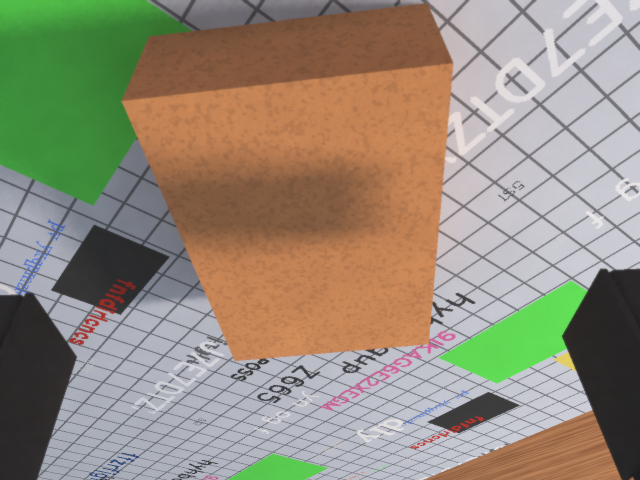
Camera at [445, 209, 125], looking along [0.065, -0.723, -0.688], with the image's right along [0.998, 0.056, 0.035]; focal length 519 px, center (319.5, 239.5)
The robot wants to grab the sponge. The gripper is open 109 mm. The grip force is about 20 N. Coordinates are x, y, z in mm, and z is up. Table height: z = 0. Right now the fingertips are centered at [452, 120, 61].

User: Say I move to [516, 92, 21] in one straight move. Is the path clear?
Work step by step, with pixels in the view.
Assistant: Path of the gripper's tip: [319, 315] to [515, 260]
Height above the table: 61 mm to 21 mm
After 65 mm, a finger hits the sponge at [255, 298].
Answer: No

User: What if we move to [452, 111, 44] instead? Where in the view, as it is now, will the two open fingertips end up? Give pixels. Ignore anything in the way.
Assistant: [91, 287] and [536, 269]

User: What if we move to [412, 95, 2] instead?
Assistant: [9, 213] and [353, 199]

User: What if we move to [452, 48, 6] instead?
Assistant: [161, 312] and [446, 300]

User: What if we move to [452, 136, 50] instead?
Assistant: [49, 234] and [591, 212]
